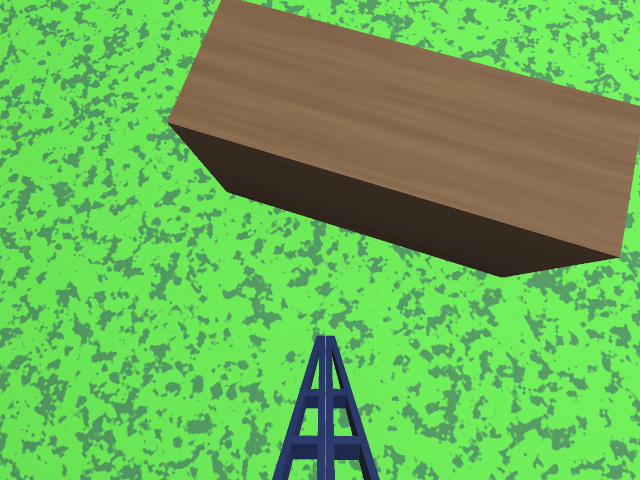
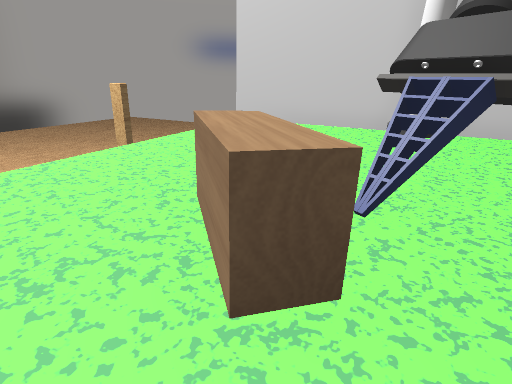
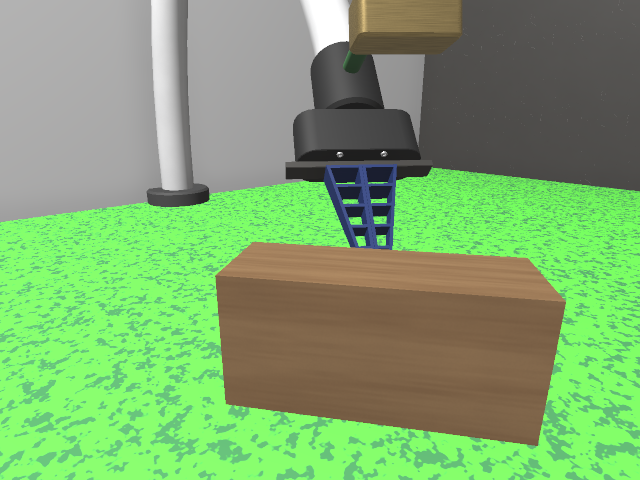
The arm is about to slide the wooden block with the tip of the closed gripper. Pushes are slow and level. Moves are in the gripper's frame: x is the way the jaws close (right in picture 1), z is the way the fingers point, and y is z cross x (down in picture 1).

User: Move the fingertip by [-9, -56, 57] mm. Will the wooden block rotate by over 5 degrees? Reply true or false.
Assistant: true

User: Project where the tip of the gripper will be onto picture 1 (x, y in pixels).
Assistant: [305, 163]

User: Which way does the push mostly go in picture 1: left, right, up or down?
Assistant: up

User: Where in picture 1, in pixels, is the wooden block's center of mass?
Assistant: [385, 159]

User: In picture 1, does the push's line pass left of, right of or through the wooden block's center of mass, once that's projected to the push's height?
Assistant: Left of it
